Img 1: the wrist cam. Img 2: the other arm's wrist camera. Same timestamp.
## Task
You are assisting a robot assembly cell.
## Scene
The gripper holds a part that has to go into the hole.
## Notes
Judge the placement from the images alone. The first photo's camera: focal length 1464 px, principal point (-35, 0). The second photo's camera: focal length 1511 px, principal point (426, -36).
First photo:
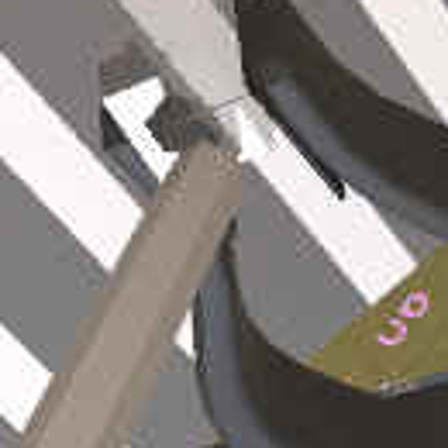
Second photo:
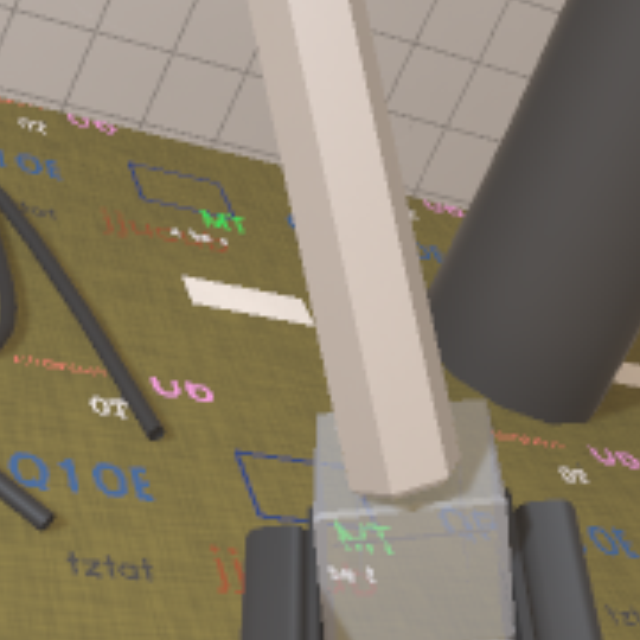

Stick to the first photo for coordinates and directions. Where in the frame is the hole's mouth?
(185, 125)
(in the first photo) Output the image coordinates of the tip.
(211, 170)
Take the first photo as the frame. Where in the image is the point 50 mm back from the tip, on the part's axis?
(79, 428)
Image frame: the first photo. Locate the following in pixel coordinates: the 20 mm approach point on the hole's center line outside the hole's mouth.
(176, 234)
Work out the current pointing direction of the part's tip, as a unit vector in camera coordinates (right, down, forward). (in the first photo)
[0.40, -0.42, 0.82]
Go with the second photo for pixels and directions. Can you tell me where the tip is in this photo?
(407, 480)
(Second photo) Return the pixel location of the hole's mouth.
(405, 452)
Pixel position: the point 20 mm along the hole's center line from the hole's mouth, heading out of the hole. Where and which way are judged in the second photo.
(388, 234)
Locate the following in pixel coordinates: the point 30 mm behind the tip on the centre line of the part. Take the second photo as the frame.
(332, 120)
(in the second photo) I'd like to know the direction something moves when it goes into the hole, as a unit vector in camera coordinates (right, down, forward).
[0.07, 0.98, 0.20]
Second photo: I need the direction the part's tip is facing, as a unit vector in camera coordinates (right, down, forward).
[0.21, 0.98, -0.02]
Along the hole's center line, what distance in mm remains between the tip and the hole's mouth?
1 mm
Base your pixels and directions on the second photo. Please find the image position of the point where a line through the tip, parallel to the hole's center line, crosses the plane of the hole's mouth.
(408, 495)
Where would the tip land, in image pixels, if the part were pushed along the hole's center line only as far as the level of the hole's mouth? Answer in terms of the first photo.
(211, 163)
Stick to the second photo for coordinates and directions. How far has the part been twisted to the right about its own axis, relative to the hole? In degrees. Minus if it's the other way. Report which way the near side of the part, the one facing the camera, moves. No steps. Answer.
-14
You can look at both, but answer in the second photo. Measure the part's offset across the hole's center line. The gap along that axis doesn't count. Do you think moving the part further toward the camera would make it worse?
Yes
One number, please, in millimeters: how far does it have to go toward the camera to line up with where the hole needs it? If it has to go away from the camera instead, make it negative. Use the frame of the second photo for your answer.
-7 mm
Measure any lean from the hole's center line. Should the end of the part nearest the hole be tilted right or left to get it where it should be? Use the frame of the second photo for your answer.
left
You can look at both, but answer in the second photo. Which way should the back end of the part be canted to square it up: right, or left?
It should be canted right.
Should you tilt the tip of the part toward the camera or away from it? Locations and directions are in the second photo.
away
